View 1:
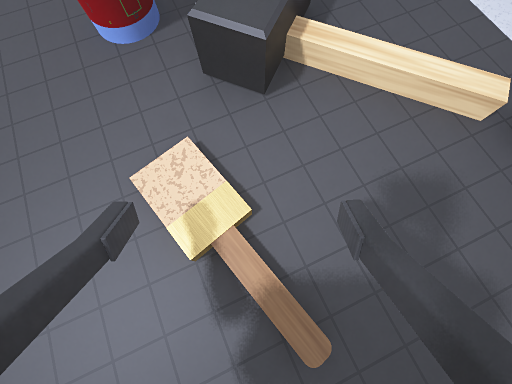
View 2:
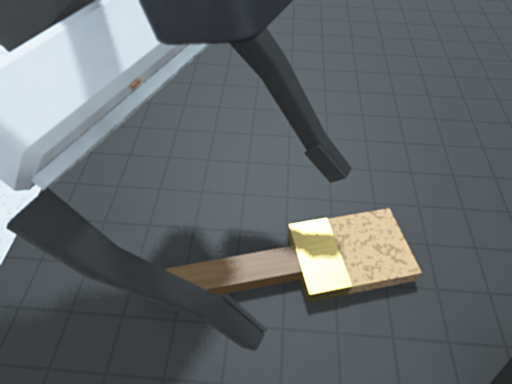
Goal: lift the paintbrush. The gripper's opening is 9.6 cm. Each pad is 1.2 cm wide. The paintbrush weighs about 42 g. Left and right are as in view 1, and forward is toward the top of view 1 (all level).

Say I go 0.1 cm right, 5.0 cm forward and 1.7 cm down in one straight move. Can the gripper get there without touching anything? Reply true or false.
true
